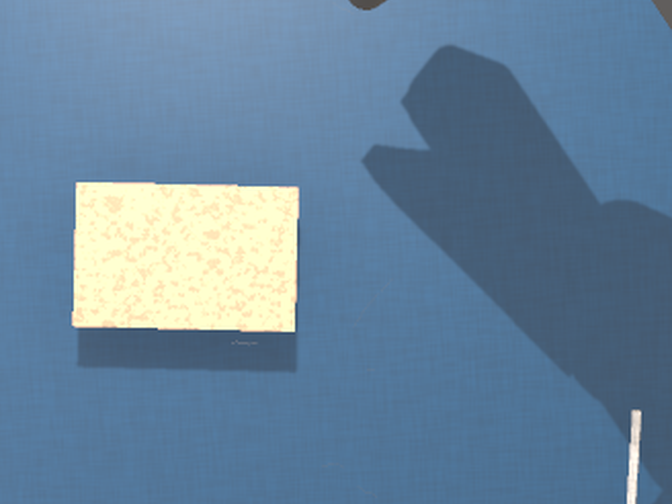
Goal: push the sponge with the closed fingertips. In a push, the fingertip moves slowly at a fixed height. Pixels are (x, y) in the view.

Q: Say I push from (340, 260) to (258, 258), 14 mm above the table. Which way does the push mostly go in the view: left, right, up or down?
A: left

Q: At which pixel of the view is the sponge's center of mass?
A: (186, 254)

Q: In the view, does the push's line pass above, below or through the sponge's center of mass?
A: Through it

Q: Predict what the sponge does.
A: It slides along with almost no turn.
